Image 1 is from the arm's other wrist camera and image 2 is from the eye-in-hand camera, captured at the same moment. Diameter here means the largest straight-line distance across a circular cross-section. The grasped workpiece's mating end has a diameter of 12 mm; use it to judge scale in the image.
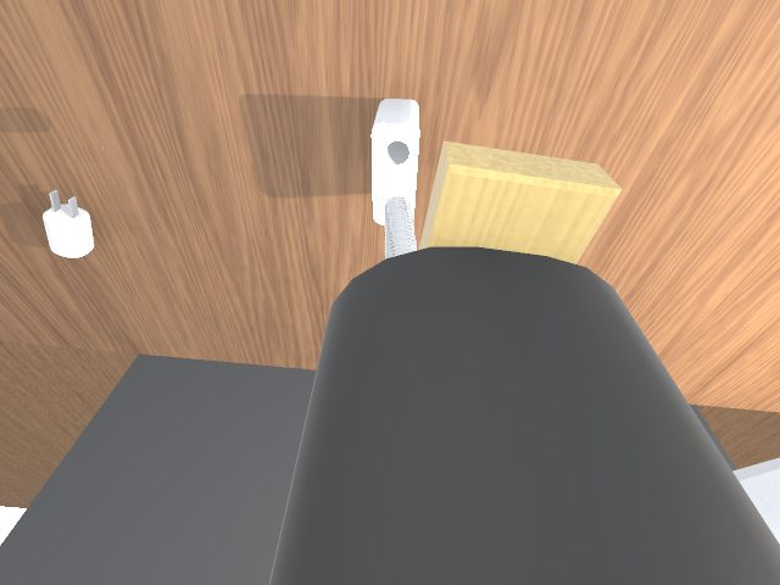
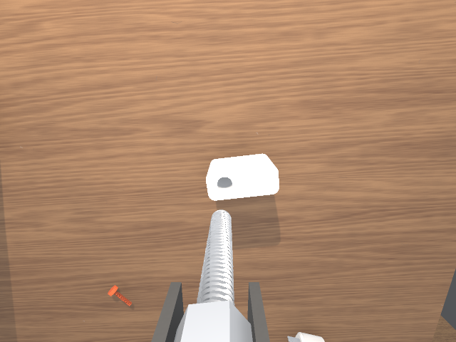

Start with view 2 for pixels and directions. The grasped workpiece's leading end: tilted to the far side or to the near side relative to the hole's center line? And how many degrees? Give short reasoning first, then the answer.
If it were straight, the grasped workpiece would be seen about 30° from end-on
It's seen about 26° from end-on
Its back end leans 30 - 26 = 4° to the near side, so its leading end points to the far side
Answer: far side, 4°

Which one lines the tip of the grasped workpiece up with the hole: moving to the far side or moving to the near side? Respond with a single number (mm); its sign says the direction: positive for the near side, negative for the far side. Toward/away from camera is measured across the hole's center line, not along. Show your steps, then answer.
View 2: leading end at (221, 218), hole at (224, 184)
View 1: leading end at (398, 207), hole at (397, 152)
Let g be the gap along the axis, d the offset away from view 2's camera, and s the offset to the right in view 2
s ≈ -1.3 mm
In view 2 it looks 20.3 mm out along the axis: 0.36 g + 0.93 d + 0.01 s = 20.3
In view 1 it looks 21.8 mm out along the axis: 0.36 g - 0.09 d + 0.93 s = 21.8
Solving: g = 63.3 mm, d = -2.6 mm
Answer: -2.6
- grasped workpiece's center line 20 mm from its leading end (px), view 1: (399, 232)
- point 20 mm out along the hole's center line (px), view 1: (396, 167)
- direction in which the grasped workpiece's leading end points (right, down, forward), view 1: [-0.02, -0.68, 0.73]
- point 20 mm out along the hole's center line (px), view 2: (224, 193)
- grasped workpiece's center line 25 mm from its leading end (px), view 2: (219, 242)
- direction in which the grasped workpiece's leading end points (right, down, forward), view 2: [0.00, -0.23, 0.97]
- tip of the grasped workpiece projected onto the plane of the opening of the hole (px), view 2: (223, 181)
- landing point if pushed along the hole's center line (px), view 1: (402, 151)
